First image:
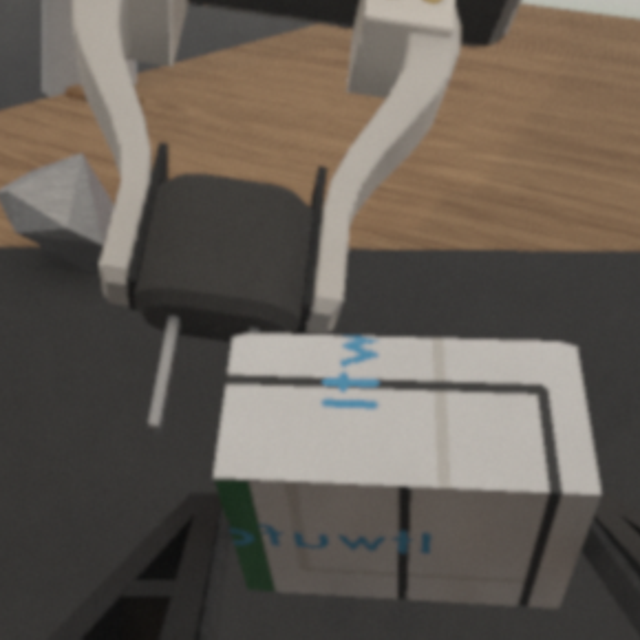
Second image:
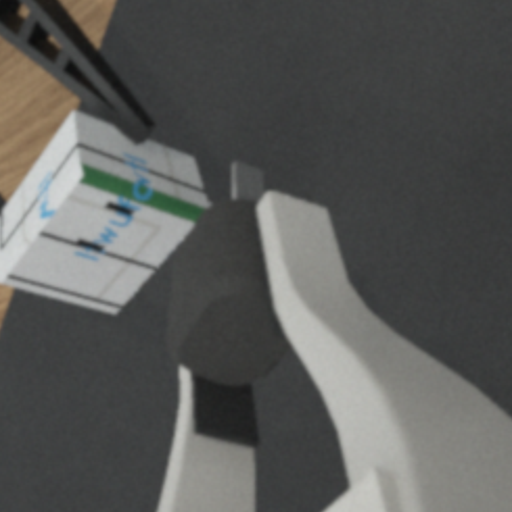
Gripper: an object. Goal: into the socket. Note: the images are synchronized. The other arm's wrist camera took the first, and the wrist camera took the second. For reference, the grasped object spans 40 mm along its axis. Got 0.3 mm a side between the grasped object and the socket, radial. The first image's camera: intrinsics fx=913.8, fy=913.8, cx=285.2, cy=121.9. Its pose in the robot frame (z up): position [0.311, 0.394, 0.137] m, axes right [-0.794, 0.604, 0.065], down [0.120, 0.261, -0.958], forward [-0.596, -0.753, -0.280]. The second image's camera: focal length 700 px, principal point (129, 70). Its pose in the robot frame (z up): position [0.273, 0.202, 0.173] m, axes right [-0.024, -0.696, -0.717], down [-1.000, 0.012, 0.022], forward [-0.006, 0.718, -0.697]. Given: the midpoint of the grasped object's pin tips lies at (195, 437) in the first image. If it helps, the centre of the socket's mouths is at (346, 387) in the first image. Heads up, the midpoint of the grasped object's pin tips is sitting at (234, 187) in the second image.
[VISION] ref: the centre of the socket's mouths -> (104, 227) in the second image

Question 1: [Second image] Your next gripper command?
Swing the object's tail end 14 deg to the right and 8 deg further from the camera, pivoting on its tip. Turn it 11 deg clockwise, as seen from its tail end. Shift the object 29.5 mm to the left and 3.9 mm further from the camera. Then slide it straight in.
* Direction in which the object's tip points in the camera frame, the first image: [-0.12, 0.86, -0.49]
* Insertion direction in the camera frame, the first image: [-0.08, 0.70, -0.71]
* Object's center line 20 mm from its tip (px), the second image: (234, 255)
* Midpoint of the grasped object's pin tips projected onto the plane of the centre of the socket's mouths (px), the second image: (232, 183)
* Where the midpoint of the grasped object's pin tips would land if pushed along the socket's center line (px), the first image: (194, 446)
